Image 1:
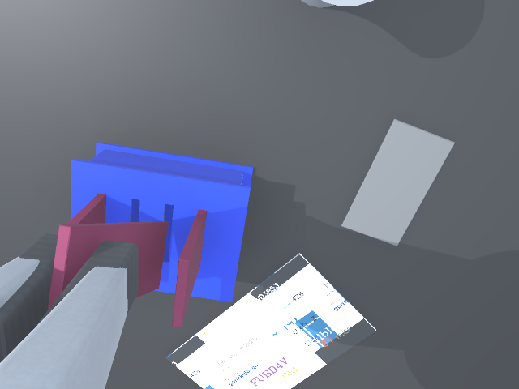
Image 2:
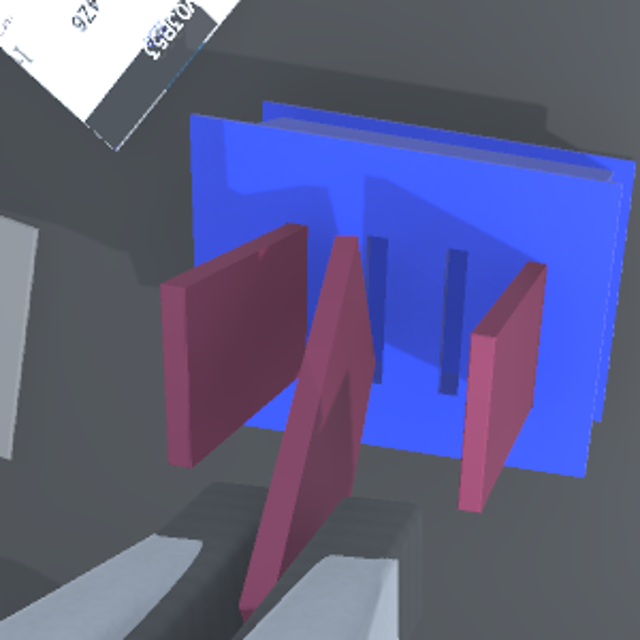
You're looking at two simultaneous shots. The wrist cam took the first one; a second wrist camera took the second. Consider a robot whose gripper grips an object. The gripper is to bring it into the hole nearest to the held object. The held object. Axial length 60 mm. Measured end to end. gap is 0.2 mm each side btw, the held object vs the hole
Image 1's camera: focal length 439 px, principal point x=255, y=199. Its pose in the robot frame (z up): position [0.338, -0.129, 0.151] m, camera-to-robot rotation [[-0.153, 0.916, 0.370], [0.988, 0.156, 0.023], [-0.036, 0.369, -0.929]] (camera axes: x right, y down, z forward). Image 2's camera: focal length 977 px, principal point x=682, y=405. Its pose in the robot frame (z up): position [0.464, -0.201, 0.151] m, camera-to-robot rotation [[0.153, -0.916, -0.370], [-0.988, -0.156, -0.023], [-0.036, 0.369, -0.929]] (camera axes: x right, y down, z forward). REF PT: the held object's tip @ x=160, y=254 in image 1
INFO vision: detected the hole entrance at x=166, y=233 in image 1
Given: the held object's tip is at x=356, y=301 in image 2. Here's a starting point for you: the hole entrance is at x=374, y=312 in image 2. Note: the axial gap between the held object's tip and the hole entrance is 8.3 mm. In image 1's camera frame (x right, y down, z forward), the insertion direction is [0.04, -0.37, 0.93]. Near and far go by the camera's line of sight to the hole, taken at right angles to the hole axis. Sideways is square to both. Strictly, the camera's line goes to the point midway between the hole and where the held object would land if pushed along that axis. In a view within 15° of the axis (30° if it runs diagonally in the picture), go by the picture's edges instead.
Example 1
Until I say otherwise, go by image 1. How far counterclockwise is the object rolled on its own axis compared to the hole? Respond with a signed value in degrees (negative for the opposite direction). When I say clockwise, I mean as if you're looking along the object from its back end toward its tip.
+3
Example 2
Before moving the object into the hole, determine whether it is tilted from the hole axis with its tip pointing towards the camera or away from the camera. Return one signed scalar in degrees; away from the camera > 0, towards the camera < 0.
+18
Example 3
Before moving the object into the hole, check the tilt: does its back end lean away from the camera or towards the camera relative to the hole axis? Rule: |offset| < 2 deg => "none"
towards
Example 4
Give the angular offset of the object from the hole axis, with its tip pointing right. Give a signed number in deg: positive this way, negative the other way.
+17
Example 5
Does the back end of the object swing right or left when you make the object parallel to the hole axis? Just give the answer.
right
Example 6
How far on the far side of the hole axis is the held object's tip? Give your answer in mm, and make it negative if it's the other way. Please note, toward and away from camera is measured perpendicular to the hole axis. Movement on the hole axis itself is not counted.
+3.8
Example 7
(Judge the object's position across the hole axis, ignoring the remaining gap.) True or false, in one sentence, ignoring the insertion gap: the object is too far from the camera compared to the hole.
True, it is too far from the camera.
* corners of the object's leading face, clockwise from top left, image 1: x=161, y=221, x=169, y=222, x=159, y=288, x=151, y=286
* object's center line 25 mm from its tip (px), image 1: x=128, y=261
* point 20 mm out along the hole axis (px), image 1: x=152, y=261
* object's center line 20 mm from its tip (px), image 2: x=335, y=398
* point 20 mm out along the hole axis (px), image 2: x=325, y=353
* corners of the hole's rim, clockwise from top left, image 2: x=366, y=235, x=388, y=238, x=381, y=384, x=361, y=381
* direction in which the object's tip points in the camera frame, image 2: [-0.10, -0.71, 0.70]
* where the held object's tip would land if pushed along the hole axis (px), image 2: x=375, y=287
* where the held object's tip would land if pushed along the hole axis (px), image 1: x=165, y=243
